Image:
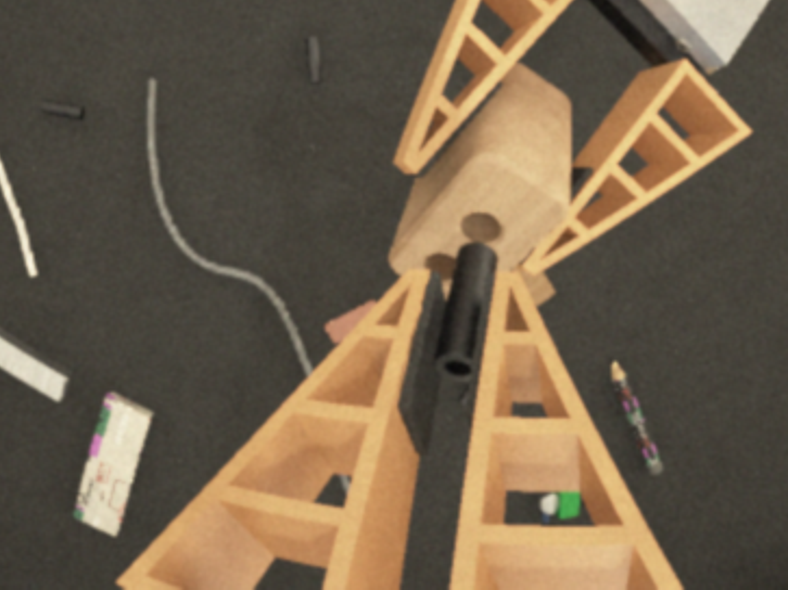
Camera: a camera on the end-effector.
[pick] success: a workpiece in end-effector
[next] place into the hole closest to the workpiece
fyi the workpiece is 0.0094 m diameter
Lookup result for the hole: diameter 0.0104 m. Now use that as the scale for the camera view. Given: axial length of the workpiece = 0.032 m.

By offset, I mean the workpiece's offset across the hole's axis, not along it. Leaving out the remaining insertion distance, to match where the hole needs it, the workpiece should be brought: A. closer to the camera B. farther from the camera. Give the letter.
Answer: B
